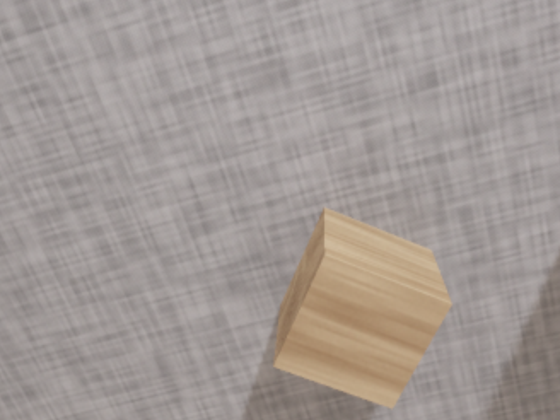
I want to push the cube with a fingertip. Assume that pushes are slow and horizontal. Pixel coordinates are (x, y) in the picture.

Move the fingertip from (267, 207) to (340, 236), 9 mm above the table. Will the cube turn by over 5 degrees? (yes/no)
yes
